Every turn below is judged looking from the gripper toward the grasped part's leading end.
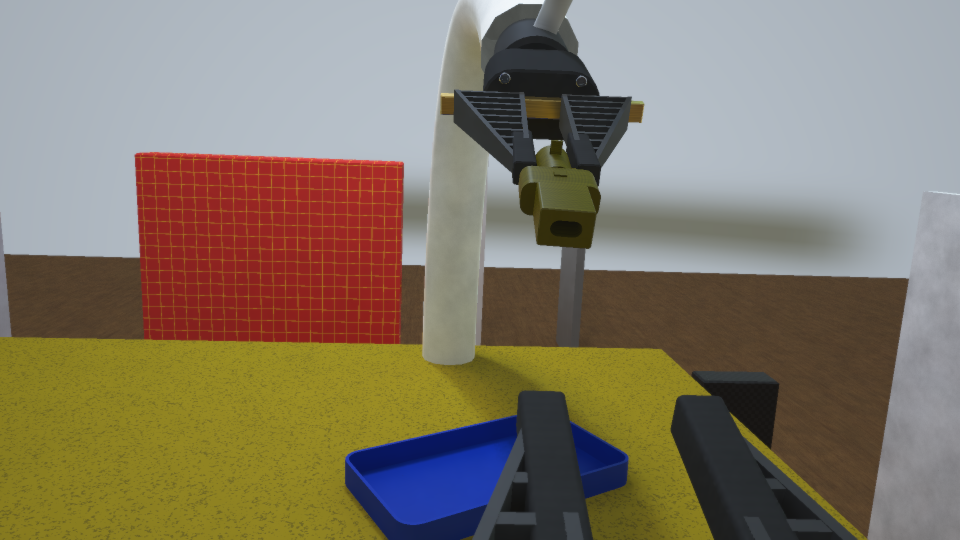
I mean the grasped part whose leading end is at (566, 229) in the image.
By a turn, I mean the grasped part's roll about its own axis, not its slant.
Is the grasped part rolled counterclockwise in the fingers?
Yes
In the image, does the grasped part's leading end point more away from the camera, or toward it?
Toward
